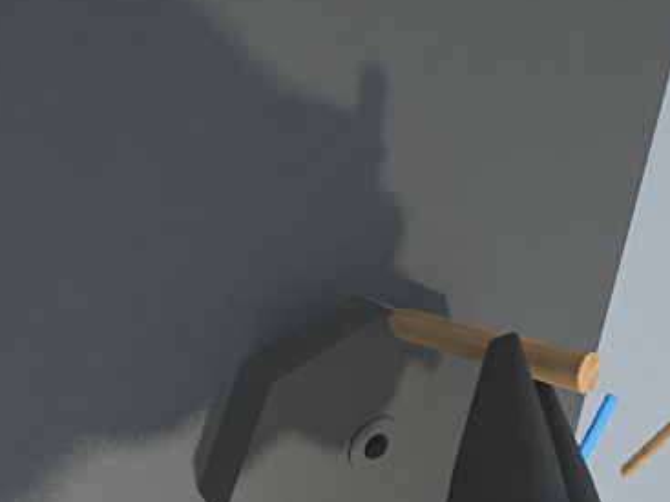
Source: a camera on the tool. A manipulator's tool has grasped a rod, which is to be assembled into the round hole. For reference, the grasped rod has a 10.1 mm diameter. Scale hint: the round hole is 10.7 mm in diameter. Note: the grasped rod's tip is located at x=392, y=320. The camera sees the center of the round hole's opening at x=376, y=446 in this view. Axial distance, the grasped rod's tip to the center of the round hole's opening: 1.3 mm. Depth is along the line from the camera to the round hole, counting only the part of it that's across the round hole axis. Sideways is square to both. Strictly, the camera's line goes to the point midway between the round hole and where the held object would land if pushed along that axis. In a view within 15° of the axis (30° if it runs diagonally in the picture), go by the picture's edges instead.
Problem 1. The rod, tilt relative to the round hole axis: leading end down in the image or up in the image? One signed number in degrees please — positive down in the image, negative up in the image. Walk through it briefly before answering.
Leading end at x=392, y=320
50 mm back along its center line: x=508, y=351
If it were straight, that would be at x=503, y=370
The difference has a component of 18.4 px up in the image
At about 3.67 px/mm, that's 18.4 / 3.67 = 5.0 mm
Its tail end leans asin(5.0 / 50) = 6° that way, so its leading end points down in the image
Final answer: 6

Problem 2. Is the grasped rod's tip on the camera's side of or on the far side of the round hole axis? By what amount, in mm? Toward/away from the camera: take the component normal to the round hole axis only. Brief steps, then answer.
Leading end at x=392, y=320, round hole at x=376, y=446
Gap along the axis ≈ 1.3 mm
Pushed straight in, it lands at x=390, y=319
Its miss has a component of 54.0 px towards the camera
Scale that way ≈ 2.07 px/mm
Offset = 54.0 / 2.07 = 26.1 mm
Final answer: Camera's side, 26.1 mm
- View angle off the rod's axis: 40°
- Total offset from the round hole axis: 48.5 mm
